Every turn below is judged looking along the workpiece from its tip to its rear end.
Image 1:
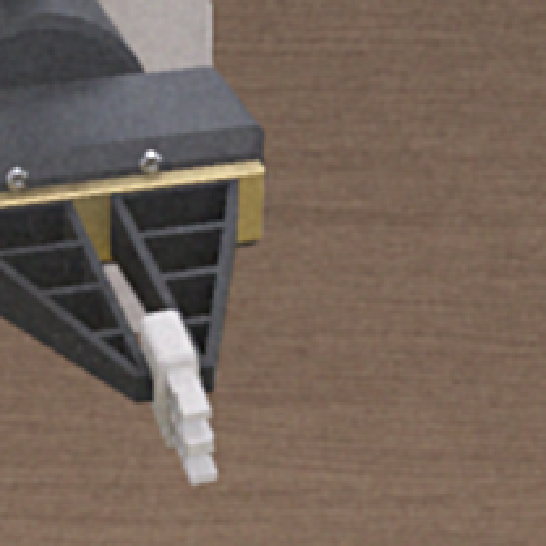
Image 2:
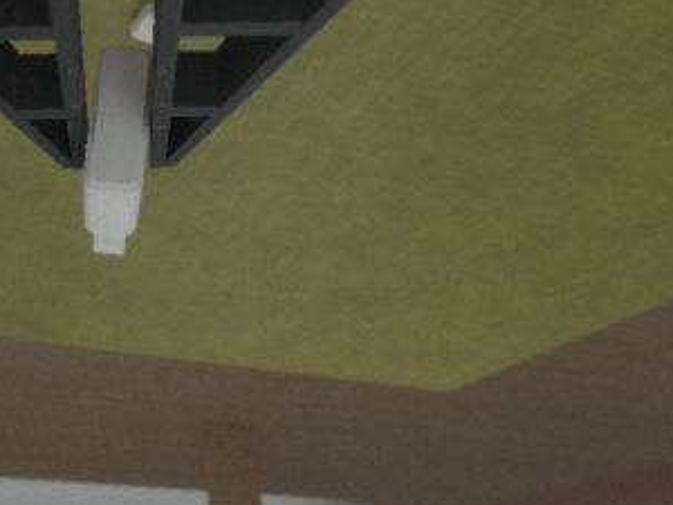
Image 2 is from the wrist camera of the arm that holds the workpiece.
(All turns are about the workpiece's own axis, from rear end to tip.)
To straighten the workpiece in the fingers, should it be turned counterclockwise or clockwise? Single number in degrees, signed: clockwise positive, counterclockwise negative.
6
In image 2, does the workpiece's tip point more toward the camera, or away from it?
away
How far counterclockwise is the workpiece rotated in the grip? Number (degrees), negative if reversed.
6
